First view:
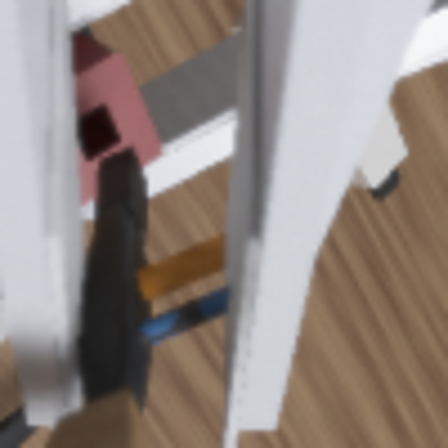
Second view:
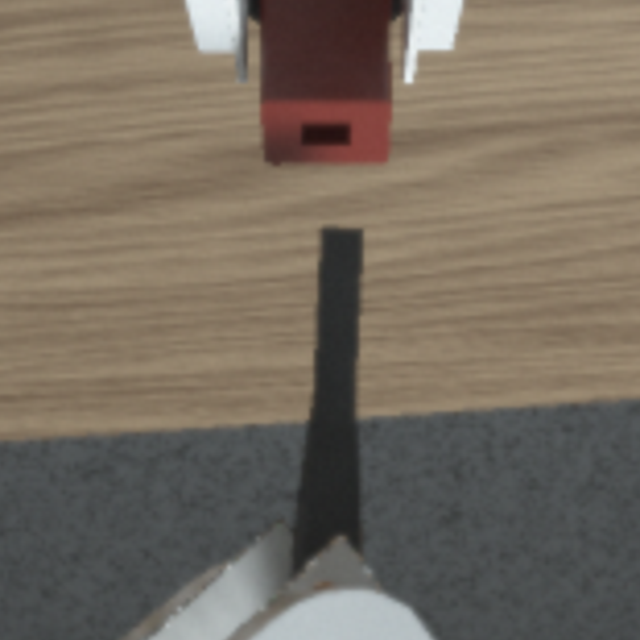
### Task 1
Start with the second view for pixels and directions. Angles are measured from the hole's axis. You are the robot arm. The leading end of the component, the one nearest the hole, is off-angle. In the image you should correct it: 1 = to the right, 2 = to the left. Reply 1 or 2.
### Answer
2
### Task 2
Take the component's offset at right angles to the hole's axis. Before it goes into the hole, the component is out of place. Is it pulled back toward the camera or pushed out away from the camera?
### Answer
Pushed out
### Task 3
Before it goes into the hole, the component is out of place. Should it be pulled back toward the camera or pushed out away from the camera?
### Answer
Pulled back
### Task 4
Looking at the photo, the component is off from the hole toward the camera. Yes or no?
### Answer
No
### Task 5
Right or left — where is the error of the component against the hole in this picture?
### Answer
Right
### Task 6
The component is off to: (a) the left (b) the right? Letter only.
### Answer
b
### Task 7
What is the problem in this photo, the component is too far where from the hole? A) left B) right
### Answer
B
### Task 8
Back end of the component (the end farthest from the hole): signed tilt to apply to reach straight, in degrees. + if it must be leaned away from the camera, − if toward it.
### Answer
-21°
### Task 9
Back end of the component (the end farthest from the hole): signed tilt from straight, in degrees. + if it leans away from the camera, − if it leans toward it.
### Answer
21°
